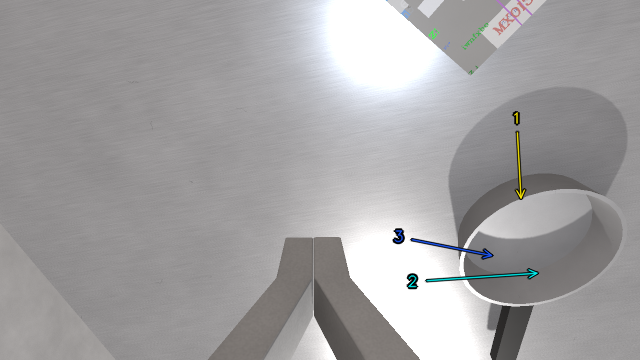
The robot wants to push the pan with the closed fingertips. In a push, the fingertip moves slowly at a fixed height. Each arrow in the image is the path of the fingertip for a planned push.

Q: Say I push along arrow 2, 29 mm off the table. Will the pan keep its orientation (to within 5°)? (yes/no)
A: no
